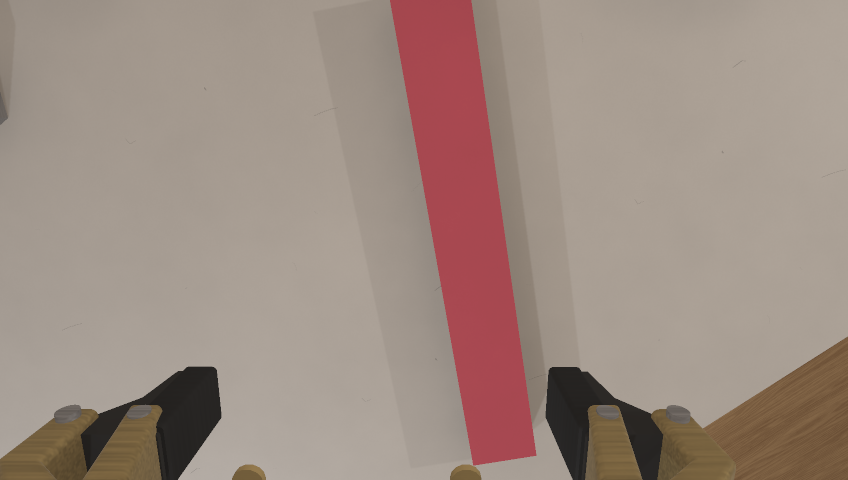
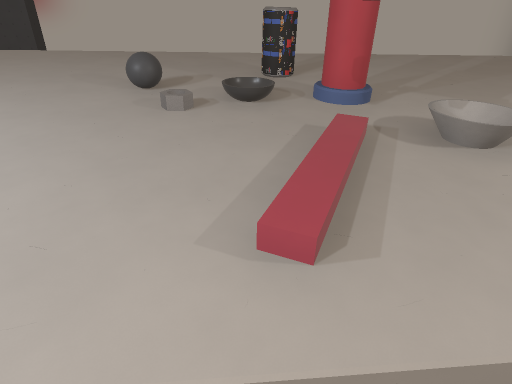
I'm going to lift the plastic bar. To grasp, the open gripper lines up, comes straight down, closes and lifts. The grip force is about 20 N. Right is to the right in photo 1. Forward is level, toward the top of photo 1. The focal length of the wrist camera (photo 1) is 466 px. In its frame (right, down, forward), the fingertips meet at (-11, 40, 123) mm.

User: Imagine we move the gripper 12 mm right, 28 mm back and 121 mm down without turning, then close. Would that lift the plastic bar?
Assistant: No

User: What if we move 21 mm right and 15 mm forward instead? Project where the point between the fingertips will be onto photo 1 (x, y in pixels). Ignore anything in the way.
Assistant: (463, 338)

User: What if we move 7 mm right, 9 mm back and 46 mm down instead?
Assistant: (413, 346)

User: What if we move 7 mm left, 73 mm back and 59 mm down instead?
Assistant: (381, 474)

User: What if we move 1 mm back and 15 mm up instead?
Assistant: (378, 433)

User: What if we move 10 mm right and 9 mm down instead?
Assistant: (422, 375)

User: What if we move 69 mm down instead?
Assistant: (397, 300)

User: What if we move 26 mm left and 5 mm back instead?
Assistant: (286, 408)

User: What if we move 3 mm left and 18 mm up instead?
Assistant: (362, 436)
